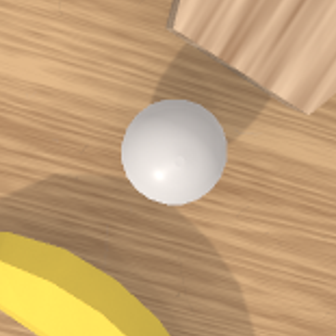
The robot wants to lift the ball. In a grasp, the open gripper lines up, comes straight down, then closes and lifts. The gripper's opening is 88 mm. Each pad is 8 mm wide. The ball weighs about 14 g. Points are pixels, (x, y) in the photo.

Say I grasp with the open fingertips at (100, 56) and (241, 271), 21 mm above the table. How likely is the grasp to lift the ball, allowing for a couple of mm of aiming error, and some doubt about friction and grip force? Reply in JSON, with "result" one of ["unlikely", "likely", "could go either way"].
{"result": "likely"}
